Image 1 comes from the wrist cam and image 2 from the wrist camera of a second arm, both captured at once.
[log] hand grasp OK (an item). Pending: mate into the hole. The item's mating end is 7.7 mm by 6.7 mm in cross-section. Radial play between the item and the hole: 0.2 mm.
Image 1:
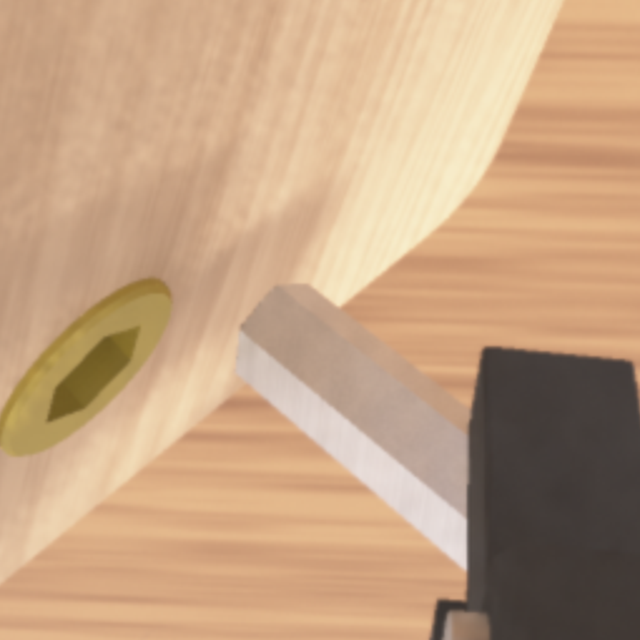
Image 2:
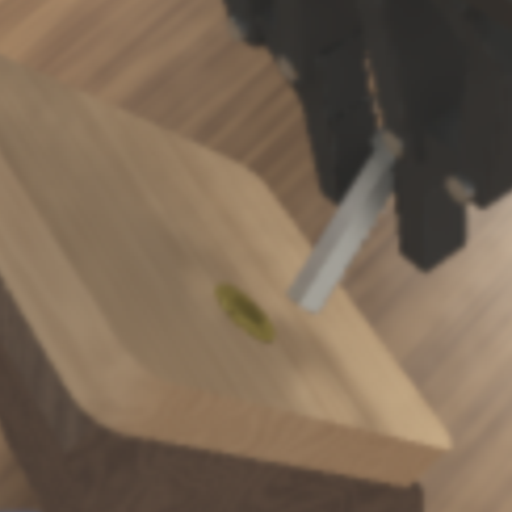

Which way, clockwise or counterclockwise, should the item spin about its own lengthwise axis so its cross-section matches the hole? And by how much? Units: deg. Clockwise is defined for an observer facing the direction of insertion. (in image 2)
Counterclockwise, 2°

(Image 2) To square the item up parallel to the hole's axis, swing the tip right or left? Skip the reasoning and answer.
Left

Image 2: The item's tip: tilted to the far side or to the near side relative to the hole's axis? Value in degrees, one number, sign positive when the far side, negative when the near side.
-6

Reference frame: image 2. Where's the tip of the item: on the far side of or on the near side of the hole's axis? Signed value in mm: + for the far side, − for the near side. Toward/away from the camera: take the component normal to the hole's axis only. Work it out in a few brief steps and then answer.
Image 2: tip at (301, 304), hole at (247, 310)
Image 1: tip at (267, 323), hole at (94, 373)
Let g be the gap along the axis, d the offset away from image 2's camera, and s the offset to the right in image 2
s ≈ 6.3 mm
In image 2 it looks 7.6 mm out along the axis: 0.95 g + 0.31 d = 7.6
In image 1 it looks 10.6 mm across the axis (right is positive): 1.0 d + 0.08 s = 10.6
Solving: g = 4.7 mm, d = 10.1 mm
=> 10.1
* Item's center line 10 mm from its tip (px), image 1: (366, 403)
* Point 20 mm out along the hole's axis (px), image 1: (293, 603)
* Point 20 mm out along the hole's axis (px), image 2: (324, 231)
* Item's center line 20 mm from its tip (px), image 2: (360, 212)
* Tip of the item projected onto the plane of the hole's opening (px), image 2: (284, 322)
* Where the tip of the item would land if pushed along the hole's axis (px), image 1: (225, 278)
